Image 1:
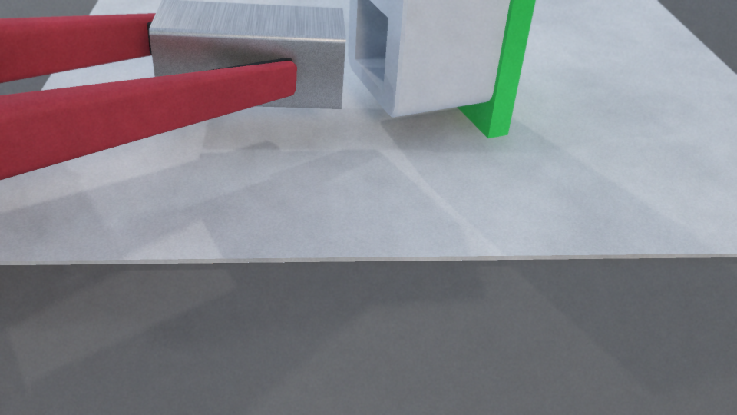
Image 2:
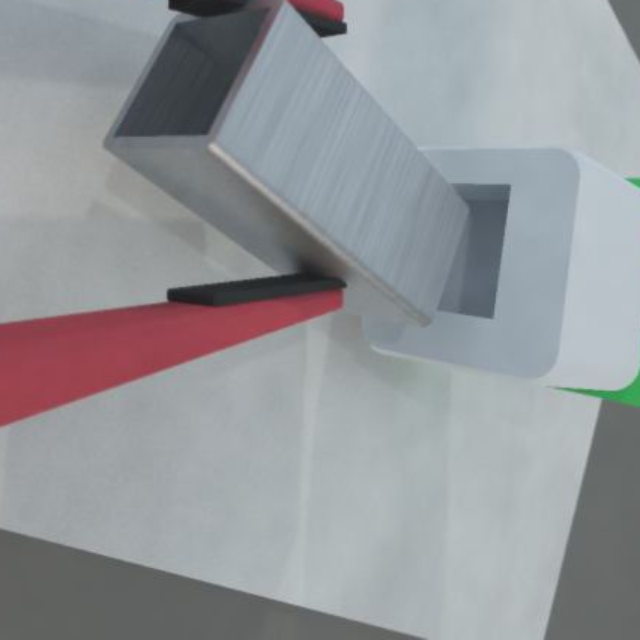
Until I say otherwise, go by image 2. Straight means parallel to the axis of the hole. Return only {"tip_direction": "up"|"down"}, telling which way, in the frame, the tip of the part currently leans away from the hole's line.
{"tip_direction": "down"}
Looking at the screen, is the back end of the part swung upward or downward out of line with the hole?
upward
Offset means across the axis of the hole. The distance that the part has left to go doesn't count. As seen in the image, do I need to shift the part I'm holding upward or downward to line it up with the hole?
upward
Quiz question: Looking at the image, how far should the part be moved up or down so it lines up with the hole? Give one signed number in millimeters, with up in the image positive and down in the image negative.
+5.7 mm
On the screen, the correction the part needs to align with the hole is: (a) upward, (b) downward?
(a) upward
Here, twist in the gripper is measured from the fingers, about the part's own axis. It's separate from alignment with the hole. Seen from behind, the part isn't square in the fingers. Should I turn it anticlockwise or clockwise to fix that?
anticlockwise
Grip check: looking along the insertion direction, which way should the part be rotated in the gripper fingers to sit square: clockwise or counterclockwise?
Counterclockwise
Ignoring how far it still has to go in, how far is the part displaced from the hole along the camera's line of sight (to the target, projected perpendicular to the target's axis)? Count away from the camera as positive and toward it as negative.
+2.7 mm
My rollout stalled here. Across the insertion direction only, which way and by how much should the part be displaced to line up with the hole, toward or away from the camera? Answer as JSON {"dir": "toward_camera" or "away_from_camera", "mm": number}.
{"dir": "toward_camera", "mm": 2.7}
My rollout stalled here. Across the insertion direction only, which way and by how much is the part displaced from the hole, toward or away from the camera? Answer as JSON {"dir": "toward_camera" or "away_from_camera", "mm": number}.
{"dir": "away_from_camera", "mm": 2.7}
